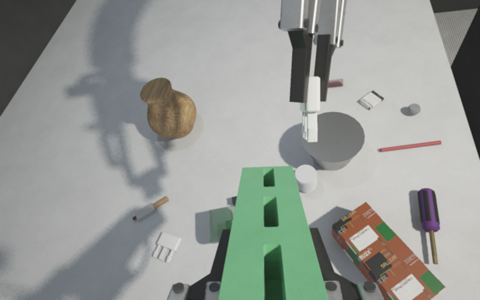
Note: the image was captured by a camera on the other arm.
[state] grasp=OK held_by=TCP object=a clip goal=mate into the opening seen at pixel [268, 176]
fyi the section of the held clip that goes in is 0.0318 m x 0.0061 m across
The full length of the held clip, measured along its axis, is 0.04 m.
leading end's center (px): (309, 139)
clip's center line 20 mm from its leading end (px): (309, 109)
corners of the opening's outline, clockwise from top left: (263, 168), (273, 168), (275, 186), (263, 187)
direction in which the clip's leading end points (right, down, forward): [0.04, 0.99, 0.14]
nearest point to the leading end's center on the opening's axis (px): (267, 144)
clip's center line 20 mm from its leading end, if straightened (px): (309, 110)
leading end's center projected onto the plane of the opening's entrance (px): (309, 171)

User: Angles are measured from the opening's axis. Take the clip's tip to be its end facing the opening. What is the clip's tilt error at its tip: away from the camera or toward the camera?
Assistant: The tip is off by 9° toward the camera.

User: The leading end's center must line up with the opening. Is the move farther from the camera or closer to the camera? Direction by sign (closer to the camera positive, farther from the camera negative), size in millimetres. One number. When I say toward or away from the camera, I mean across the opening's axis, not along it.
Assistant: 9.8

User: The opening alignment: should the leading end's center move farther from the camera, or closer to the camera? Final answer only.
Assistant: closer

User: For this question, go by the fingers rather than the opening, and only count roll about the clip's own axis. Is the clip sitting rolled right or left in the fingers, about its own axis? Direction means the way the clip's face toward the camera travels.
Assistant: right
